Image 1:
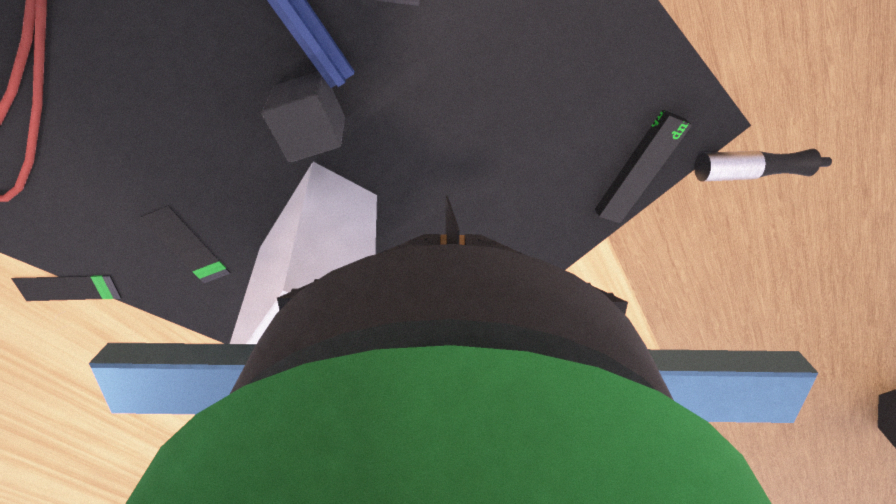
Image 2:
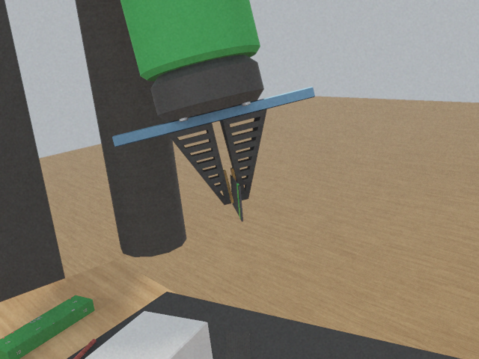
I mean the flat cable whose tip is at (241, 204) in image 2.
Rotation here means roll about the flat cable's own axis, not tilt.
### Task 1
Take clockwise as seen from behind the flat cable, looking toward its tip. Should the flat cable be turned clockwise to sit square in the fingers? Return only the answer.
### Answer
Yes

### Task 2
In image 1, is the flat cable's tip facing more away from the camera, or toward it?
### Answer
Away
